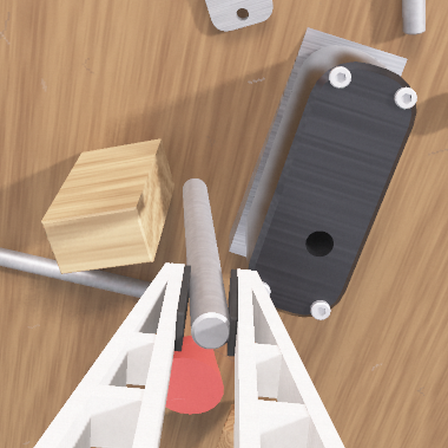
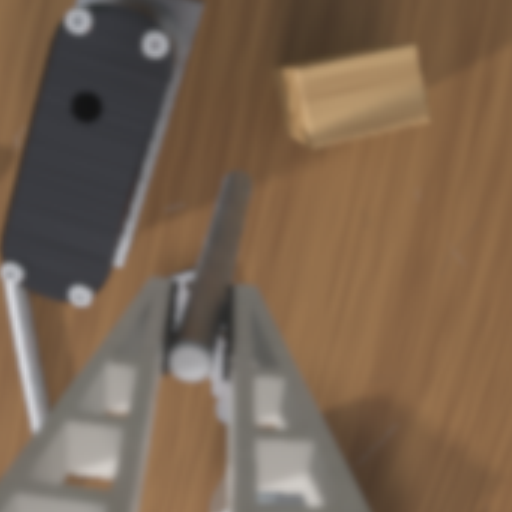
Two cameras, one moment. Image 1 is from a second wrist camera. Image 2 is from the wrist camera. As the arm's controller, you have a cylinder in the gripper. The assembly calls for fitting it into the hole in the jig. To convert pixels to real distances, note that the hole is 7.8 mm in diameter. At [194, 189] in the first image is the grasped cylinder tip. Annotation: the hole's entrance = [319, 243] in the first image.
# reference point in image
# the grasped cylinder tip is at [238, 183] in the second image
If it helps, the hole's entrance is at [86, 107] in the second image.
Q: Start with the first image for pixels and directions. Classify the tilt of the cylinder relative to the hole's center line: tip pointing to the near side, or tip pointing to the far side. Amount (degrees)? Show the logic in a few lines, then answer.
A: Tip at [194, 189]
50 mm back along its center line: [203, 265]
If it were straight, that would be at [180, 271]
The difference has a component of 3.5 px to the near side
At about 4.6 px/mm, that's 3.5 / 4.6 = 0.8 mm
Its back end leans asin(0.8 / 50) = 1° that way, so its tip points to the far side
So: Far side, 1 deg
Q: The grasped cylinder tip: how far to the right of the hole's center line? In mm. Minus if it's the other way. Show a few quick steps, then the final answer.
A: Tip at [194, 189], hole at [319, 243]
Gap along the axis ≈ 3.2 mm
Pushed straight in, it lands at [195, 185]
Its miss has a component of 118.6 px left
Scale that way ≈ 3.6 px/mm
Offset = 118.6 / 3.6 = 32.9 mm
So: -32.9
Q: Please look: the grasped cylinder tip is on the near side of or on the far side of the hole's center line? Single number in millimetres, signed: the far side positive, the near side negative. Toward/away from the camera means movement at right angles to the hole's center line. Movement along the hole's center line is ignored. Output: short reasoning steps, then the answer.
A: The first image: tip at [194, 189], hole at [319, 243]
The second image: tip at [238, 183], hole at [86, 107]
Let g be the gap along the axis, d the offset away from the first image's camera, and s the offset to the right in the first image
s ≈ -32.9 mm
In the first image it looks -22.6 mm out along the axis: 0.42 g + 0.89 d + 0.18 s = -22.6
In the second image it looks -7.4 mm out along the axis: 0.28 g - 0.68 d + 0.67 s = -7.4
Solving: g = 3.2 mm, d = -20.2 mm
So: -20.2
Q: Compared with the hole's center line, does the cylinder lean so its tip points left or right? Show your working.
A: Tip at [194, 189]
50 mm back along its center line: [203, 265]
If it were straight, that would be at [180, 271]
The difference has a component of 23.8 px right
At about 4.96 px/mm, that's 23.8 / 4.96 = 4.8 mm
Its back end leans asin(4.8 / 50) = 6° that way, so its tip points left
So: Left
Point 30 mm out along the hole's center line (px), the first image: [334, 295]
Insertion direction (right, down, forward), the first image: [0.06, -0.25, 0.96]
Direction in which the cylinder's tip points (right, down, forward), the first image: [-0.03, -0.23, 0.97]
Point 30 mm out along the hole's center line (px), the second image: [59, 142]
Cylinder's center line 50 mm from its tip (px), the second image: [212, 281]
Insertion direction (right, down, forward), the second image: [0.06, -0.25, 0.97]
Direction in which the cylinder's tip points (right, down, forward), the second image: [0.16, -0.27, 0.95]
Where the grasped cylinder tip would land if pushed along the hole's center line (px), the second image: [238, 178]
